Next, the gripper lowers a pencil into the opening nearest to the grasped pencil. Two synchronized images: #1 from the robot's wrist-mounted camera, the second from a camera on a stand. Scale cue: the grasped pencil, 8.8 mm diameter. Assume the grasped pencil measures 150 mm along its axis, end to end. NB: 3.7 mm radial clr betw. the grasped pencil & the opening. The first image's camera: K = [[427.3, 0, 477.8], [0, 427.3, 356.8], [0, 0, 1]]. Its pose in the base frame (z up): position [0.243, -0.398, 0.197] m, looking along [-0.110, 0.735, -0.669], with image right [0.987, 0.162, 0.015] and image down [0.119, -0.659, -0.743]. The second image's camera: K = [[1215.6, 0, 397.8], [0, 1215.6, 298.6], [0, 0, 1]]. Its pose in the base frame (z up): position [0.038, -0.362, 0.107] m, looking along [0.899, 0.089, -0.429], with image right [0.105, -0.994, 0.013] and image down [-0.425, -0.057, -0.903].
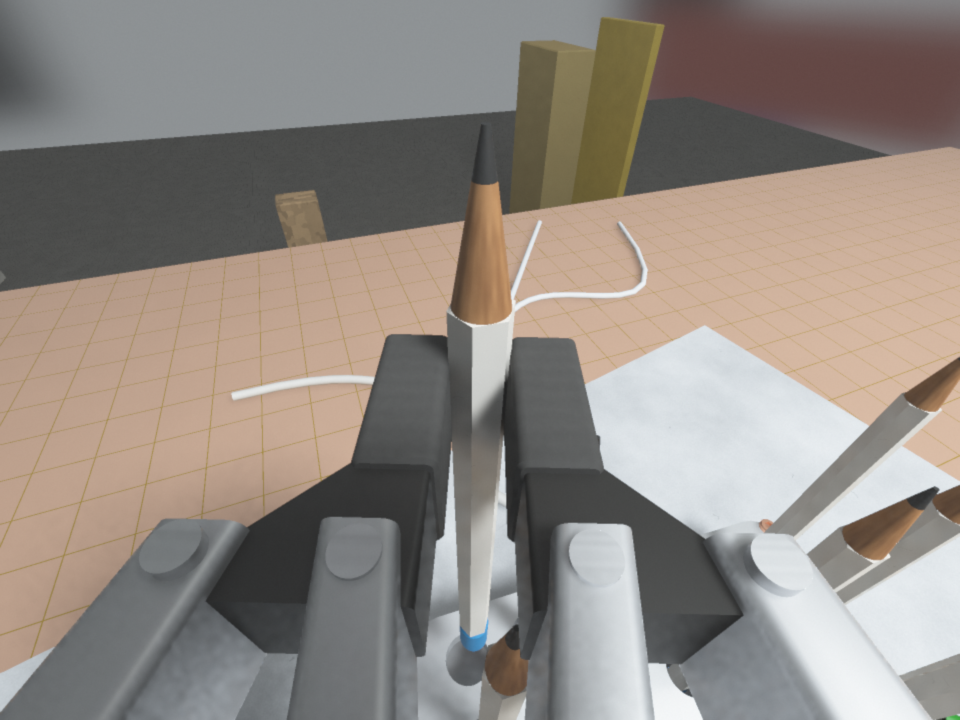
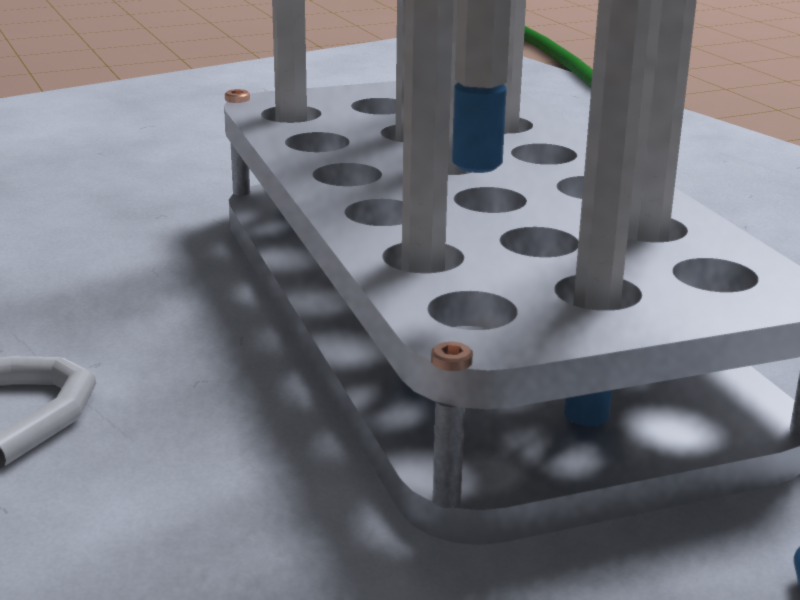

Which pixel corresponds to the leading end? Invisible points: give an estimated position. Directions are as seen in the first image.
[473, 636]
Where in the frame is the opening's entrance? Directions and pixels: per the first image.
[468, 658]
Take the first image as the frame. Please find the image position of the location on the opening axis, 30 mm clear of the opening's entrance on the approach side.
[467, 633]
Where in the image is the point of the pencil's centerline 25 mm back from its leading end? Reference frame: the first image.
[474, 609]
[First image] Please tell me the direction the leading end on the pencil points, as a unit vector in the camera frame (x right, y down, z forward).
[-0.01, 0.74, 0.67]
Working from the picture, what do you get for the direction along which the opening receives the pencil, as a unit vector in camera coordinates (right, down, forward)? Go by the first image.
[-0.02, 0.74, 0.67]
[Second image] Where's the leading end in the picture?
[477, 166]
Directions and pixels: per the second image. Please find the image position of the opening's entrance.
[472, 309]
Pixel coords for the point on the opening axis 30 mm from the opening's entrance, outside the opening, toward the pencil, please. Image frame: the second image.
[479, 150]
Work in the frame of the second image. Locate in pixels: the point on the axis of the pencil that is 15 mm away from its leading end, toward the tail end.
[480, 81]
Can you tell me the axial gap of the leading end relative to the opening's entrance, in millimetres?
26.6
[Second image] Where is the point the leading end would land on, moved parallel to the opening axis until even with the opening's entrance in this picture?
[471, 305]
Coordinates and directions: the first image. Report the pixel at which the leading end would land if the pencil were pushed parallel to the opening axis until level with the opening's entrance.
[472, 658]
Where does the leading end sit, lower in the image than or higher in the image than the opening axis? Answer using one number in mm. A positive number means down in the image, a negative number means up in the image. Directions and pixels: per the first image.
-0.1
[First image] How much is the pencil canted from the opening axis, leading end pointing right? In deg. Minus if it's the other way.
0
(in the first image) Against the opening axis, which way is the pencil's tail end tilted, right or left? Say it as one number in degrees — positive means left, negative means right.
0
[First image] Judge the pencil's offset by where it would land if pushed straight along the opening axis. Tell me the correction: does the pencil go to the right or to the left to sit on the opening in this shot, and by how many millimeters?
To the left, 1.8 millimeters
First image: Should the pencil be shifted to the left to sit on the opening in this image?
Yes
